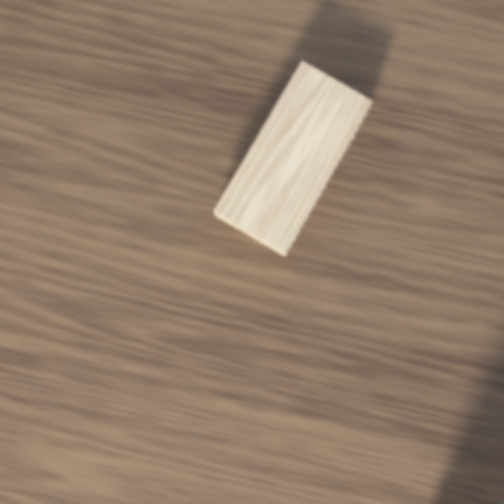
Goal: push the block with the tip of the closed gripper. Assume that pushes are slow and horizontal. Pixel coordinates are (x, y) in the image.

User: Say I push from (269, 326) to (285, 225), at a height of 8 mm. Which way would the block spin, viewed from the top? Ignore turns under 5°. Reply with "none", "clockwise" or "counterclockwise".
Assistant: none
